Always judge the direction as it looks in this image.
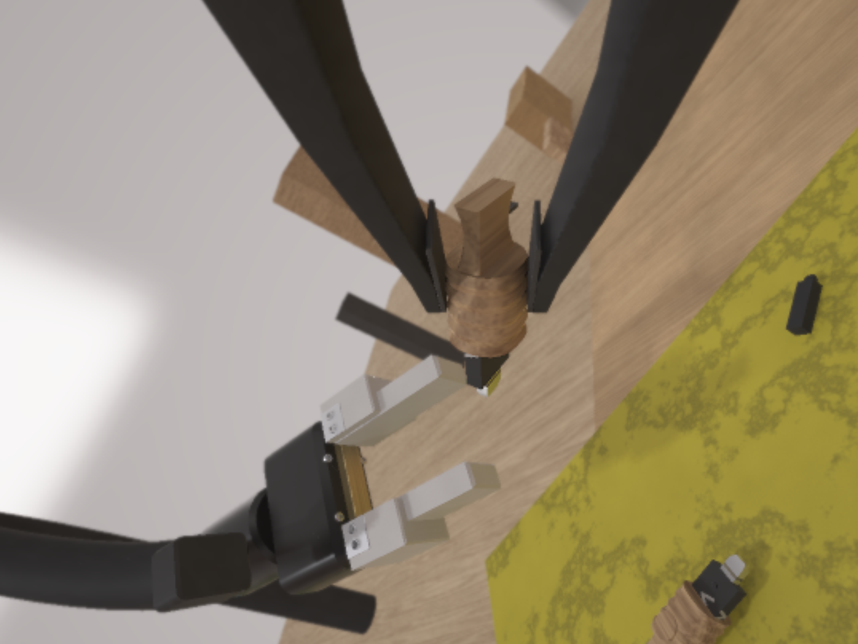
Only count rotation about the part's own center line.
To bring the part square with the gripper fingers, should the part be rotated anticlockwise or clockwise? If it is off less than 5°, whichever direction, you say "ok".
anticlockwise
